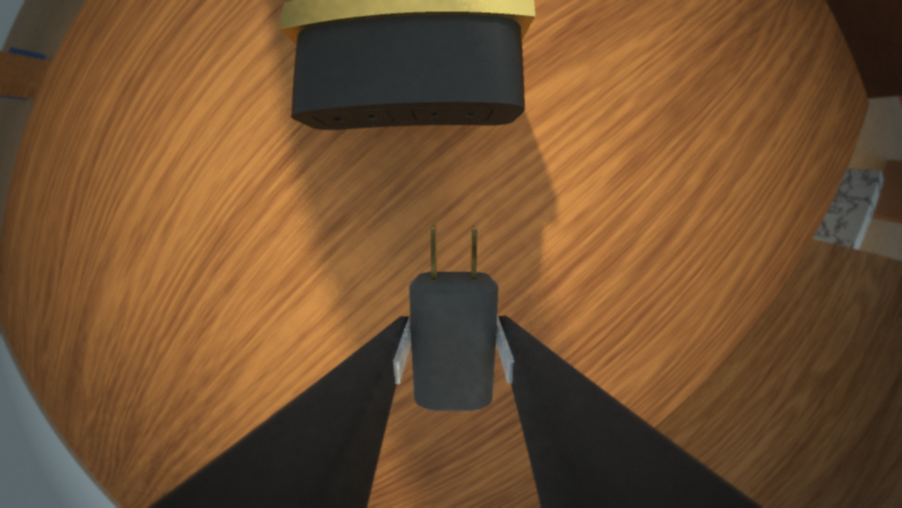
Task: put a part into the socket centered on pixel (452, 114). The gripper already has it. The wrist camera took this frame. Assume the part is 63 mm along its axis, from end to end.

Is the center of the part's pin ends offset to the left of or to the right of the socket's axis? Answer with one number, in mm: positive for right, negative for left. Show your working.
Leading end at (453, 226), socket at (452, 114)
Gap along the axis ≈ 38.4 mm
Pushed straight in, it lands at (453, 104)
Its miss has a component of 1.3 px right
Scale that way ≈ 3.02 px/mm
Offset = 1.3 / 3.02 = 0.4 mm
Answer: 0.4
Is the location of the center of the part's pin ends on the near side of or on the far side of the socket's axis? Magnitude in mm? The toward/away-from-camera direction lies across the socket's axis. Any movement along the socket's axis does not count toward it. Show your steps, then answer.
Leading end at (453, 226), socket at (452, 114)
Gap along the axis ≈ 38.4 mm
Pushed straight in, it lands at (453, 104)
Its miss has a component of 9.7 px to the near side
Scale that way ≈ 0.69 px/mm
Offset = 9.7 / 0.69 = 14.1 mm
Answer: Near side, 14.1 mm
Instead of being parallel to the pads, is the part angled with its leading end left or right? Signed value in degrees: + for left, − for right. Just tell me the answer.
0
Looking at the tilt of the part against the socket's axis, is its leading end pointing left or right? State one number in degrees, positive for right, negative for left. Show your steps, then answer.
Leading end at (453, 226)
50 mm back along its center line: (453, 368)
If it were straight, that would be at (454, 369)
The difference has a component of 1.0 px left
At about 2.83 px/mm, that's 1.0 / 2.83 = 0.4 mm
Its rear end leans asin(0.4 / 50) = 0° that way
Answer: 0
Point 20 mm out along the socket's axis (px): (452, 170)
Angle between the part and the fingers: 91°
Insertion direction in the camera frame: [-0.01, -0.98, -0.18]
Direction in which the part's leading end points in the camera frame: [0.00, -0.98, -0.19]
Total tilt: 0°
